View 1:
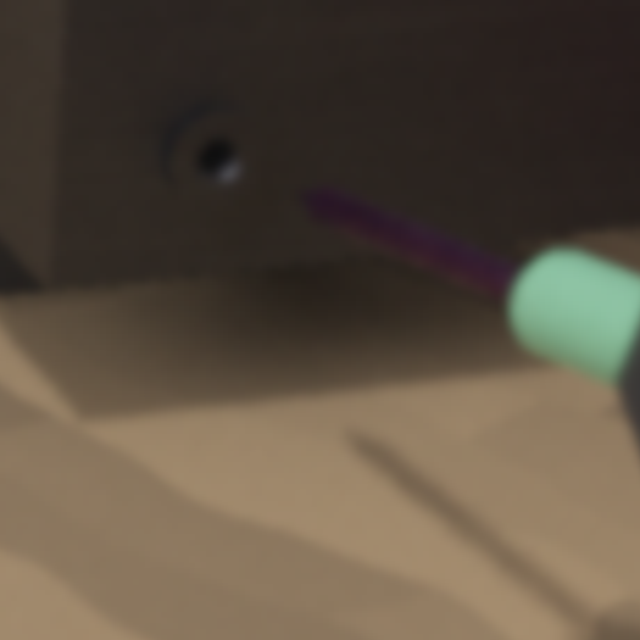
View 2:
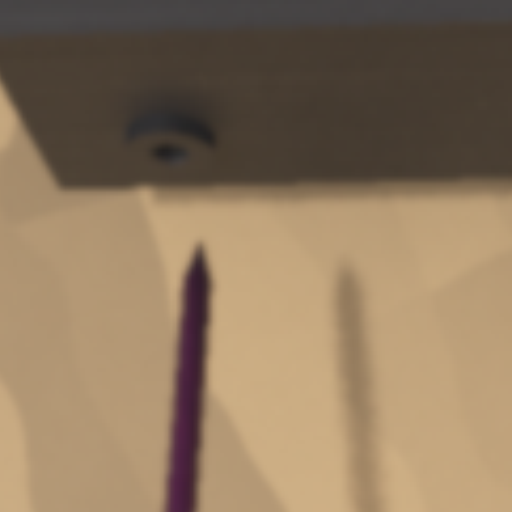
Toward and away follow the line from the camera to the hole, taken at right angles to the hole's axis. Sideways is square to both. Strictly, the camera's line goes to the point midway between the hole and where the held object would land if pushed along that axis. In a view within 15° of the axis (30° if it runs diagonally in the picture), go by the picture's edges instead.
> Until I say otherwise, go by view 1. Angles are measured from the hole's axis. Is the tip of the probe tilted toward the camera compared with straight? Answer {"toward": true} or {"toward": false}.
{"toward": false}
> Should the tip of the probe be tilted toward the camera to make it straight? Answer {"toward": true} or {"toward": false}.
{"toward": true}
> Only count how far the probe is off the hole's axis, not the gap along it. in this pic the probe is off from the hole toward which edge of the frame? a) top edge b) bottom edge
a
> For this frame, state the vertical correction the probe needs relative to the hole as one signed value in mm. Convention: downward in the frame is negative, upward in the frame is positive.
-2.2 mm
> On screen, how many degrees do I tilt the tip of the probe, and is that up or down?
8°, up
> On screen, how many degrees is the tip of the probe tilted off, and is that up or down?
8°, down
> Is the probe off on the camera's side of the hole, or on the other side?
the other side
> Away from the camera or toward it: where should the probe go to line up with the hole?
Toward it
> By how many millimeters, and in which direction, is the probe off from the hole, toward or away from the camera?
2.1 mm away from the camera
